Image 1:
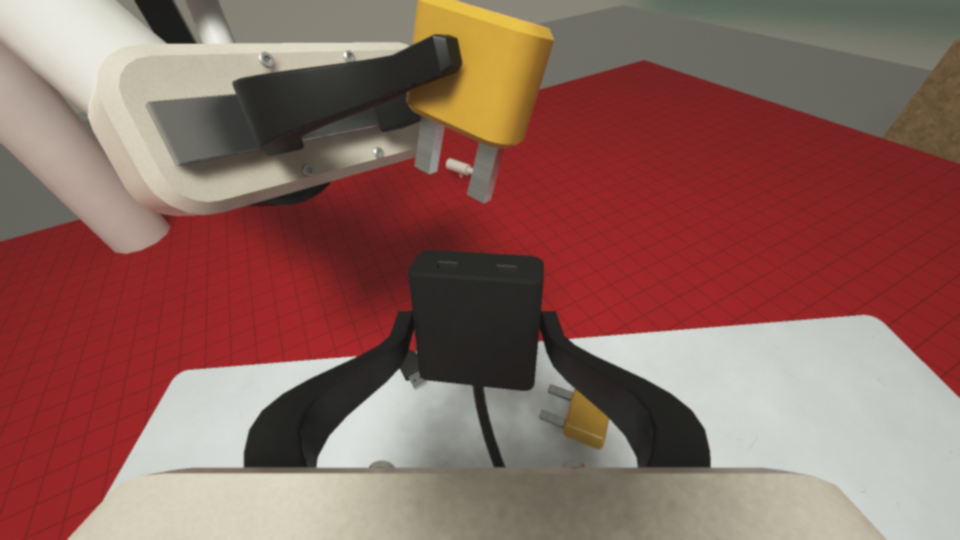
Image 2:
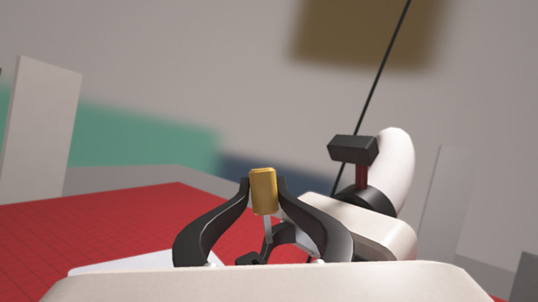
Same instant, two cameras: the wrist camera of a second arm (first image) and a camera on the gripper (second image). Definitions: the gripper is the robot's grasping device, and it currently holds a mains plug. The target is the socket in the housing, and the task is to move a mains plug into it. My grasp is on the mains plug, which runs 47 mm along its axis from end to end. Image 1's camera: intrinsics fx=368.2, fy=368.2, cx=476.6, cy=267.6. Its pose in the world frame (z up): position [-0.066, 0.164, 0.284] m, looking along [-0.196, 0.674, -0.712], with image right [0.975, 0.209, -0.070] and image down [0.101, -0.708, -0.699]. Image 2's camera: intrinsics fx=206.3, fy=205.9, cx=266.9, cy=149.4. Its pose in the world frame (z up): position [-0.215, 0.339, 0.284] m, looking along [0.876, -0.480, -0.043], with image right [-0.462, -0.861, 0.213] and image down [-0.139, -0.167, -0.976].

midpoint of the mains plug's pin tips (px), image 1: [451, 184]
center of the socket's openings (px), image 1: [475, 266]
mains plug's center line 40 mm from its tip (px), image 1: [480, 41]
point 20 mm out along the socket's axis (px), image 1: [475, 214]
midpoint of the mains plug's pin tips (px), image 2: [267, 236]
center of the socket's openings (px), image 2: [261, 270]
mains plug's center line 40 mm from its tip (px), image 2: [261, 178]
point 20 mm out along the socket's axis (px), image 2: [260, 246]
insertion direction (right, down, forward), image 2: [0.05, 0.98, 0.19]
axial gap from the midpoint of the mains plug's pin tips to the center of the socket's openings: 30.9 mm
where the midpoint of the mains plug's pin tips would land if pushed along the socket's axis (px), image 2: [270, 275]
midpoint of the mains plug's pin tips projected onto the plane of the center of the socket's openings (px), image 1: [454, 269]
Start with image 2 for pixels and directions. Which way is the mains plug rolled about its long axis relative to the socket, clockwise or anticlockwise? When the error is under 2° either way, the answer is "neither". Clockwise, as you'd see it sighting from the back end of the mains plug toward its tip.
clockwise
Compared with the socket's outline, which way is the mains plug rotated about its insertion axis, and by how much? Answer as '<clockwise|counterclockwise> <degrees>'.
clockwise 26
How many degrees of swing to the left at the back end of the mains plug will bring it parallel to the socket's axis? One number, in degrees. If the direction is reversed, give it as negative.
-2
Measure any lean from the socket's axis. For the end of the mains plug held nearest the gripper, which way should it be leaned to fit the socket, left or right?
right
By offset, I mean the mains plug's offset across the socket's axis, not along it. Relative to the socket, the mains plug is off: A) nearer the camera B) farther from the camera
A
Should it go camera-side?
No.
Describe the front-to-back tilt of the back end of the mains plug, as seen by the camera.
Leaning away from the camera
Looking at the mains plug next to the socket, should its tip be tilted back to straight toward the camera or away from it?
Its tip should be tilted back away from the camera.
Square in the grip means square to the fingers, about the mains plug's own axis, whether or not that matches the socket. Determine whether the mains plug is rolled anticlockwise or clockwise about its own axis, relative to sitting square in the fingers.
anticlockwise
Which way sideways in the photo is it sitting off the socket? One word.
right
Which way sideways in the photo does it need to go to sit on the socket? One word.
left
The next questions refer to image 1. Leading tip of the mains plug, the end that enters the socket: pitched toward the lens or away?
Away
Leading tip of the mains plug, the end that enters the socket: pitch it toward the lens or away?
Toward the lens
